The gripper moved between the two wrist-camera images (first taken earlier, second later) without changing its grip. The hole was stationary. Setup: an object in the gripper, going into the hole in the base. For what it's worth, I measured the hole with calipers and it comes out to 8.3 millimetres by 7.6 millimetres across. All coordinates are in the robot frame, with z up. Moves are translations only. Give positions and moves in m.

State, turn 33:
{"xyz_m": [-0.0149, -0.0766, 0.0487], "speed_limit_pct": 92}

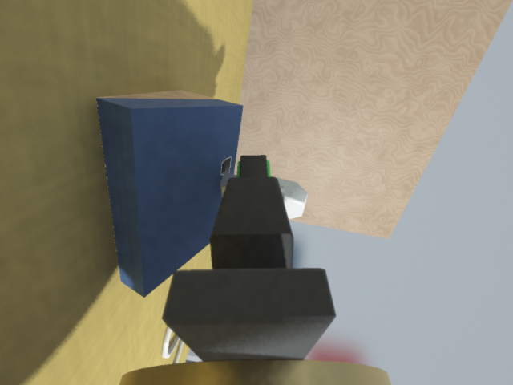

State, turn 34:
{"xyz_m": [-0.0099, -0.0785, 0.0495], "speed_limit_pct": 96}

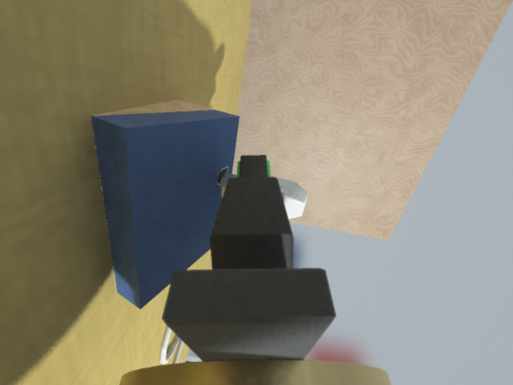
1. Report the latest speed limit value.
96%
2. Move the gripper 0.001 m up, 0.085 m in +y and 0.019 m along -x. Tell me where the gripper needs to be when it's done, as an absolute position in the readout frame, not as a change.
[-0.0289, 0.0065, 0.0505]
